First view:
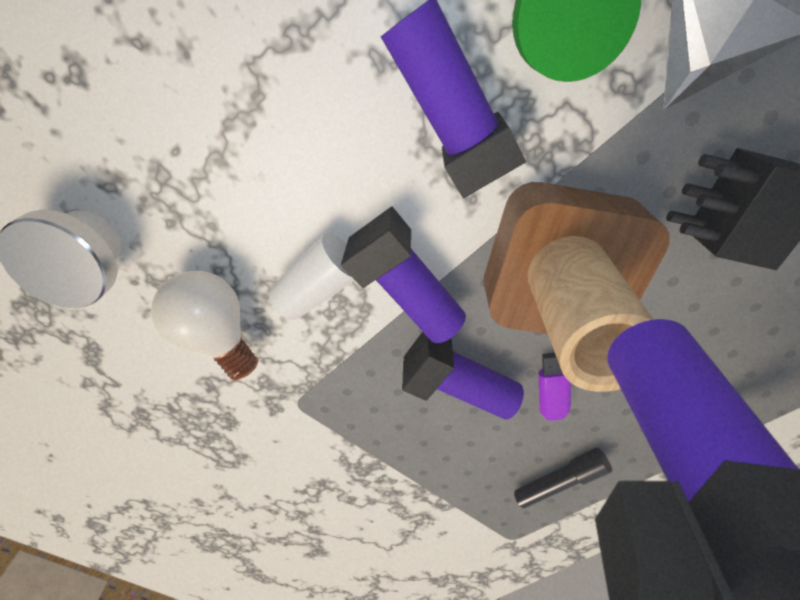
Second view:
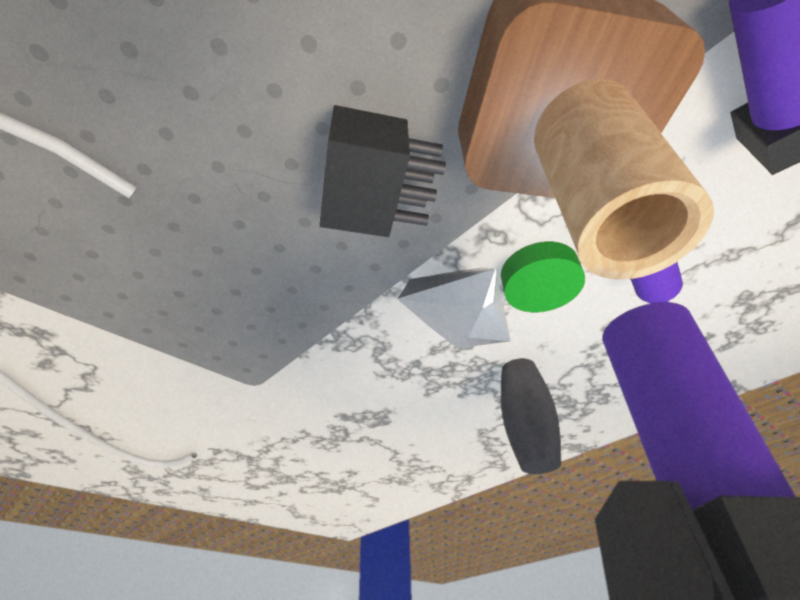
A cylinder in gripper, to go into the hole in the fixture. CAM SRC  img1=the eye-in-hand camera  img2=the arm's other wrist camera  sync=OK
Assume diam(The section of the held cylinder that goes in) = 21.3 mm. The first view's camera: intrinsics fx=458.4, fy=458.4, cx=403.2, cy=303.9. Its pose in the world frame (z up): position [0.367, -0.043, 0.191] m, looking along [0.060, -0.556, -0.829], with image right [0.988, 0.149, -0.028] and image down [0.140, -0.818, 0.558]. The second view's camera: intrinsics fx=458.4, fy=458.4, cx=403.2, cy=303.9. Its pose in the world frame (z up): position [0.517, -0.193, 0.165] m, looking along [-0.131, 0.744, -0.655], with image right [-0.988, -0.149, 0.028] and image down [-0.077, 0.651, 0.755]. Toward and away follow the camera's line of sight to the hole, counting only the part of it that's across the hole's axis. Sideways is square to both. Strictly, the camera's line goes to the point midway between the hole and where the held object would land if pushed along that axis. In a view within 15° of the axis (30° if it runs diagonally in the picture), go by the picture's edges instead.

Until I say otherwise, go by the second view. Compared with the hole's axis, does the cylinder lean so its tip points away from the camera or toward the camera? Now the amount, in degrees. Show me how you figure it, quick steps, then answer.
If it were straight, the cylinder would be seen about 58° from end-on
It's seen about 58° from end-on
Its back end leans 58 - 58 = 0°
Answer: 0°

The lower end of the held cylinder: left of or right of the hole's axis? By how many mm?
Left, 9.4 mm

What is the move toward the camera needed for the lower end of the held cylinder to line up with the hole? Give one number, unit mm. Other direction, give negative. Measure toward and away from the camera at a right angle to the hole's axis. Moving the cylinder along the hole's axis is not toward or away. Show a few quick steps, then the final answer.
The second view: tip at (645, 329), hole at (643, 235)
The first view: tip at (648, 351), hole at (611, 355)
Let g be the gap along the axis, d the offset away from the second view's camera, and s the offset to the right in the second view
s ≈ -9.4 mm
In the second view it looks 21.5 mm out along the axis: 0.75 g + 0.66 d + 0.03 s = 21.5
In the first view it looks 2.8 mm out along the axis: 0.71 g - 0.71 d + 0.04 s = 2.8
Solving: g = 17.5 mm, d = 13.1 mm
Answer: 13.1
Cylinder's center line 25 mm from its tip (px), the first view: (695, 424)
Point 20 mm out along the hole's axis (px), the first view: (636, 401)
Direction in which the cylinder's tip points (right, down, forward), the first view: [0.03, -0.56, 0.83]
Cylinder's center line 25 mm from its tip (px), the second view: (688, 419)
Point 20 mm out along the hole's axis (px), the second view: (676, 293)
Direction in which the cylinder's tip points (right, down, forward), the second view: [-0.03, -0.75, 0.66]
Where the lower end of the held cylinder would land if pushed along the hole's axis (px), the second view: (622, 279)
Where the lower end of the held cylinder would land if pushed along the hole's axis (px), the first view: (624, 313)

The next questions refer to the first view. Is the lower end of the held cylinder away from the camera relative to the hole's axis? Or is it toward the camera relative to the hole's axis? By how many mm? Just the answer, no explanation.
Toward, 13.2 mm
